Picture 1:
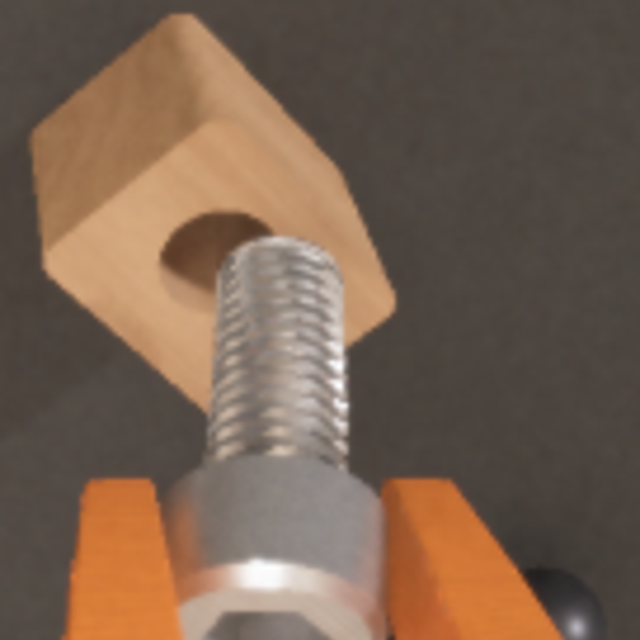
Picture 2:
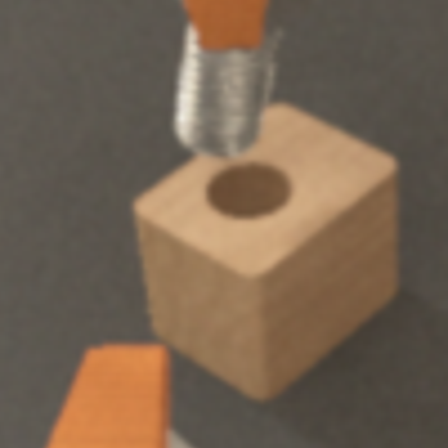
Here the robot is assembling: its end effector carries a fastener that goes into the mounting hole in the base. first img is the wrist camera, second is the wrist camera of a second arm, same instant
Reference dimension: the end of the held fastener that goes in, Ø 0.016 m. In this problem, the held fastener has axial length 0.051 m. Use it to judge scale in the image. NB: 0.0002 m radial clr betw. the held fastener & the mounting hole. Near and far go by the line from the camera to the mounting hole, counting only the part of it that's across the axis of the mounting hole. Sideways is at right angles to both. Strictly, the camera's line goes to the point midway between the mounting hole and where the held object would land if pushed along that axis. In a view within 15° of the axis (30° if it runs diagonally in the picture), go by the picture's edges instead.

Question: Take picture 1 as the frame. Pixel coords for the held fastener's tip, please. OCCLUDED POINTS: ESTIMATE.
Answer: (280, 279)
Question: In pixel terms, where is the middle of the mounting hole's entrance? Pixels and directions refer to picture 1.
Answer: (220, 263)
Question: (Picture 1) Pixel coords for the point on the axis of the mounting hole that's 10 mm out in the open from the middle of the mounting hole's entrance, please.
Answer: (232, 309)
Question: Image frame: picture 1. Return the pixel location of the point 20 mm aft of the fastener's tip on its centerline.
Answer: (277, 405)
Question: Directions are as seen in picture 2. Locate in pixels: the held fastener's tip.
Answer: (217, 128)
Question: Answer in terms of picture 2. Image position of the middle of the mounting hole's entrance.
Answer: (249, 190)
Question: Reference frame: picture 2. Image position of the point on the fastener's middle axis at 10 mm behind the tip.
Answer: (224, 90)
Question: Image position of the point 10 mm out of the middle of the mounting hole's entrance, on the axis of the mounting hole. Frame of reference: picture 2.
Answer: (245, 147)
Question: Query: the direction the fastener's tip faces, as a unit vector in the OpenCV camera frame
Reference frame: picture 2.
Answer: [-0.12, 0.58, 0.81]
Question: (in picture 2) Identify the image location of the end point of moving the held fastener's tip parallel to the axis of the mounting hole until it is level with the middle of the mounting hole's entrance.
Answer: (221, 173)
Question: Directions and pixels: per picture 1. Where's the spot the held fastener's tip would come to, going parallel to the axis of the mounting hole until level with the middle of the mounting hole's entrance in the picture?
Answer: (264, 232)
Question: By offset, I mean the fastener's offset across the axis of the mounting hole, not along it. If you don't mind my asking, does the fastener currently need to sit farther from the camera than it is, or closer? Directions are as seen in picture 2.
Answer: closer
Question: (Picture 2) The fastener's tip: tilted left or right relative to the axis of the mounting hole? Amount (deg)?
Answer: 11.0° left
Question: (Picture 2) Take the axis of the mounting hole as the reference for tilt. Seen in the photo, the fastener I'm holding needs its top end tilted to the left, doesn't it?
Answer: Yes
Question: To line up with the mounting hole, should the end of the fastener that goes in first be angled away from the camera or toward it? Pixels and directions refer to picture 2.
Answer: toward
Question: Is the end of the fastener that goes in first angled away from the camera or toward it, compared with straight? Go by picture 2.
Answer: away
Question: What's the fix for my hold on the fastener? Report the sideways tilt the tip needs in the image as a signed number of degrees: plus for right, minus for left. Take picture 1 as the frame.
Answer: -13.8°
